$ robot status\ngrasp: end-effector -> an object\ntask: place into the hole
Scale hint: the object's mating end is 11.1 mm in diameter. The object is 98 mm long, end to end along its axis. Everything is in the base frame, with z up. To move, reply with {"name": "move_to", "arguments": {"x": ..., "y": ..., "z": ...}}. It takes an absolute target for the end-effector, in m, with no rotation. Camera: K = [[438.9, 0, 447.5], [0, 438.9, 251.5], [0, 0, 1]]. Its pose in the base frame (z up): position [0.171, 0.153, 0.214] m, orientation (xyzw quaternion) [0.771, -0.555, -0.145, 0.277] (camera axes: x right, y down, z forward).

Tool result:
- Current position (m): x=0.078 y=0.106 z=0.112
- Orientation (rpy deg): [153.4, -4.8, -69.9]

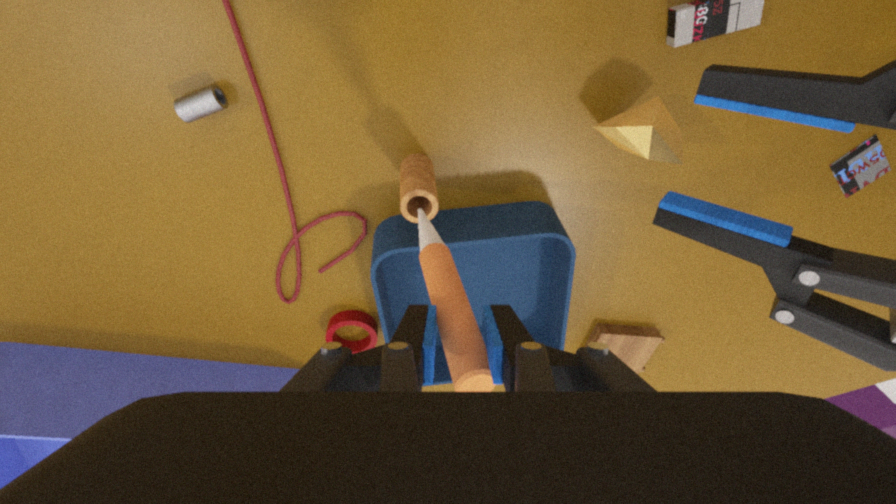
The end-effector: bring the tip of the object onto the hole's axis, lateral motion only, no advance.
{"name": "move_to", "arguments": {"x": 0.078, "y": 0.106, "z": 0.112}}
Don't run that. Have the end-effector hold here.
{"name": "move_to", "arguments": {"x": 0.078, "y": 0.106, "z": 0.112}}
